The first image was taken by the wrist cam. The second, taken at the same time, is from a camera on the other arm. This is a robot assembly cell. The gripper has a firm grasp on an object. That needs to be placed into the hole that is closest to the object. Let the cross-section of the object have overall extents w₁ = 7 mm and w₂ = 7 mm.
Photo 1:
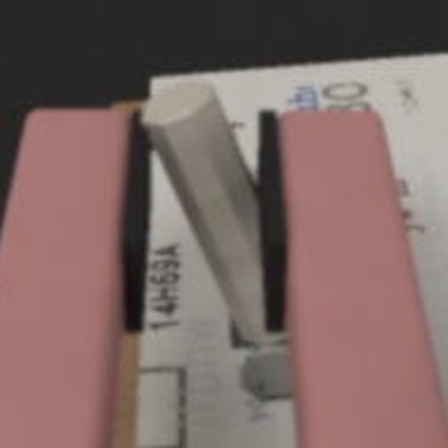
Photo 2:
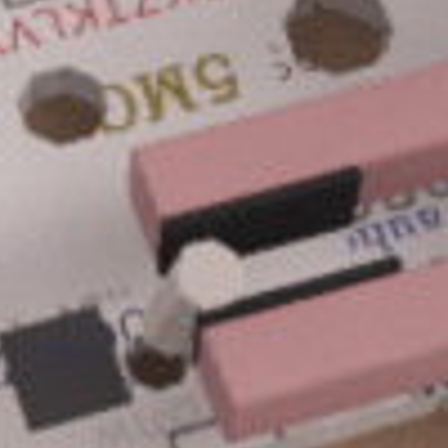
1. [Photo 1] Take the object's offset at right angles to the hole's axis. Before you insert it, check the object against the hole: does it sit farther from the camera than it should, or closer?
Closer
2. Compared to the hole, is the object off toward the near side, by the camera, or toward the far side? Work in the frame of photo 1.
Toward the near side, 1.3 mm.
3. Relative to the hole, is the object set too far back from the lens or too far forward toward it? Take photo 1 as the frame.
Too far forward toward the lens, 1.3 mm.
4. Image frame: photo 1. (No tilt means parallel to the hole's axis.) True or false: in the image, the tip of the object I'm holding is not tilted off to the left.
True
